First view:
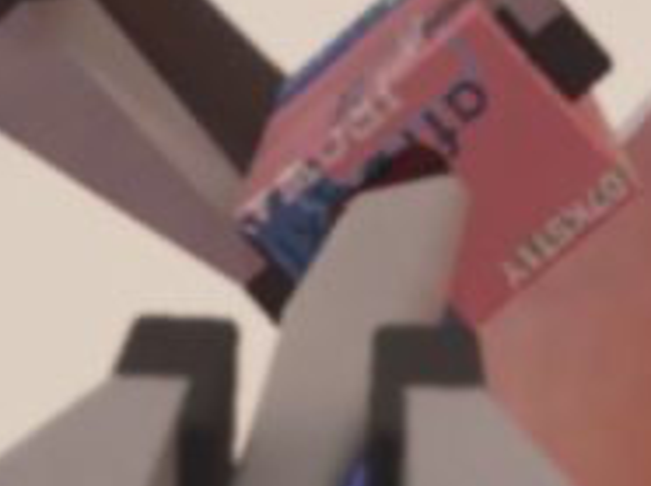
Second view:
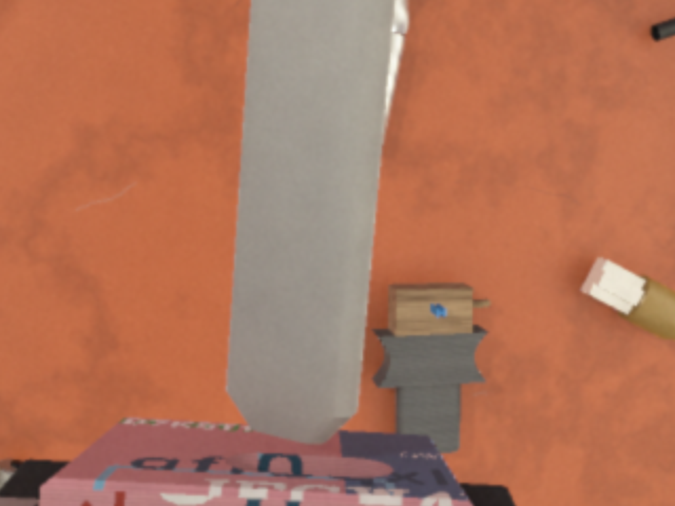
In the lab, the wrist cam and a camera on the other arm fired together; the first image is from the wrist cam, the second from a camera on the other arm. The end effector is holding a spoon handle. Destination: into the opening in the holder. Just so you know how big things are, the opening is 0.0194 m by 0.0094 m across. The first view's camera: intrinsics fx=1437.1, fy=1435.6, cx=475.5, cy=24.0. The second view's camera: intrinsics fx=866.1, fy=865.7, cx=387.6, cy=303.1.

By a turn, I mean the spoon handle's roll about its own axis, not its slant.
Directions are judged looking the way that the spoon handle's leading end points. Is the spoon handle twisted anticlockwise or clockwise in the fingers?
Anticlockwise

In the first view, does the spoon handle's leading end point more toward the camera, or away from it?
Away

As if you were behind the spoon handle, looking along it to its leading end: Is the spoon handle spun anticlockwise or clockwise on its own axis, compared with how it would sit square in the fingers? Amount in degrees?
Anticlockwise, 17°

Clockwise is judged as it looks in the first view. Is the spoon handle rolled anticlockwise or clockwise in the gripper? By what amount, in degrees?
Anticlockwise, 17°
